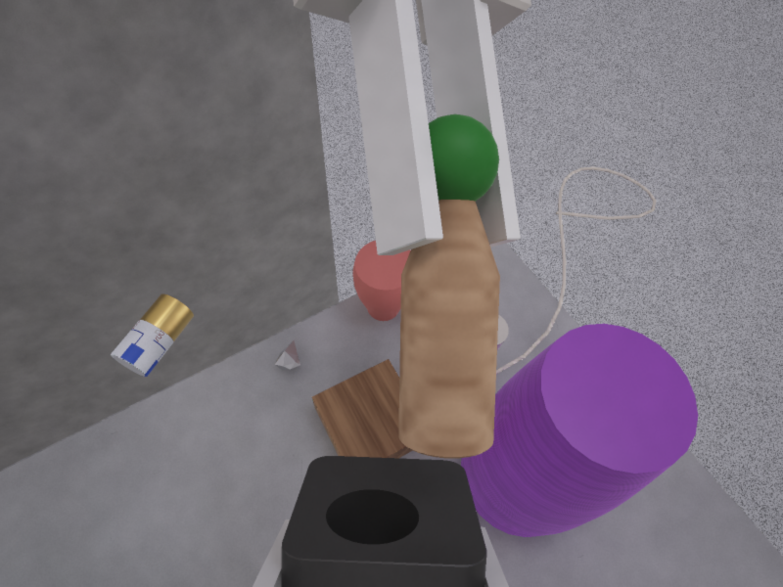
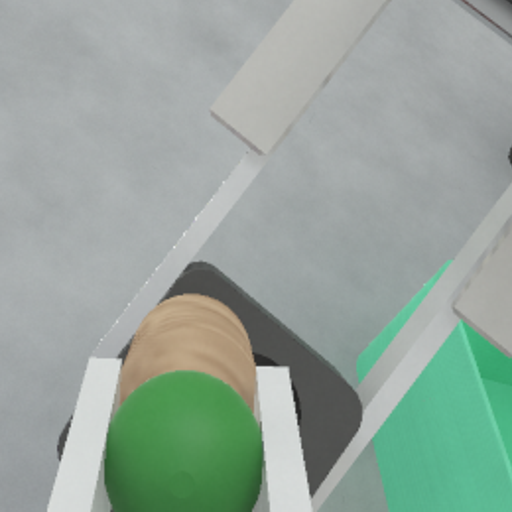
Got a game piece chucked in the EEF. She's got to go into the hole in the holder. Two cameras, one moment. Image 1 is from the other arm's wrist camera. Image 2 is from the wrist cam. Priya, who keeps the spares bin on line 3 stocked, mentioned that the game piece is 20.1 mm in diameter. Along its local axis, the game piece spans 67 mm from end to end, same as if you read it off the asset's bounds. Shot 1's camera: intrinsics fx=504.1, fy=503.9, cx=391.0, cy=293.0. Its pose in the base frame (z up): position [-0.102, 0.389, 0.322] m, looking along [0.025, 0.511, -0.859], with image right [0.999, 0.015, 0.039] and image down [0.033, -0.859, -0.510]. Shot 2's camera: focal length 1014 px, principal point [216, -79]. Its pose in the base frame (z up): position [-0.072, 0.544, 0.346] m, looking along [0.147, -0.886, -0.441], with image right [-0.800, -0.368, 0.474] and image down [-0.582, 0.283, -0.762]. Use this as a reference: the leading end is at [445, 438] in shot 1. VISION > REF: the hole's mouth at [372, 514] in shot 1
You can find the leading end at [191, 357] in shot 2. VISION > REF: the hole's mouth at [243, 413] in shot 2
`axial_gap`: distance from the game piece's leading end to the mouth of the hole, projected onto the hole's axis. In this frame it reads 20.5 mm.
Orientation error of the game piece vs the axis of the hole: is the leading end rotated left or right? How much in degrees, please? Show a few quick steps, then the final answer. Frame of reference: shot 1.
Leading end at [445, 438]
50 mm back along its center line: [452, 200]
If it were straight, that would be at [458, 200]
The difference has a component of 6.0 px left
At about 5.03 px/mm, that's 6.0 / 5.03 = 1.2 mm
Its back end leans asin(1.2 / 50) = 1° that way, so its leading end points right
Final answer: 1° right
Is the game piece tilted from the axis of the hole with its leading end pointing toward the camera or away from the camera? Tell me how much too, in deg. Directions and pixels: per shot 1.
2° toward
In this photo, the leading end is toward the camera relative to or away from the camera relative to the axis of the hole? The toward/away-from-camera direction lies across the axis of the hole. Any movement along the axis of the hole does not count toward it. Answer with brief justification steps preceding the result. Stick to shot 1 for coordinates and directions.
Leading end at [445, 438], hole at [372, 514]
Gap along the axis ≈ 20.5 mm
Pushed straight in, it lands at [440, 526]
Its miss has a component of 8.0 px toward the camera
Scale that way ≈ 2.68 px/mm
Offset = 8.0 / 2.68 = 3.0 mm
Final answer: toward
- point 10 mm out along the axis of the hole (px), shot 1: [374, 473]
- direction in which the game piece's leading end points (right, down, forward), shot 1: [-0.01, 0.99, 0.11]
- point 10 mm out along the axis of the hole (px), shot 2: [245, 425]
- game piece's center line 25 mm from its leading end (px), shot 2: [188, 391]
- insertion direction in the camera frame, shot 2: [-0.02, 0.27, 0.96]
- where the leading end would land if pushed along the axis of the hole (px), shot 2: [191, 341]
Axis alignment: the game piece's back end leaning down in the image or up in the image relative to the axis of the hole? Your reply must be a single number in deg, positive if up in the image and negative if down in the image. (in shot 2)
-3
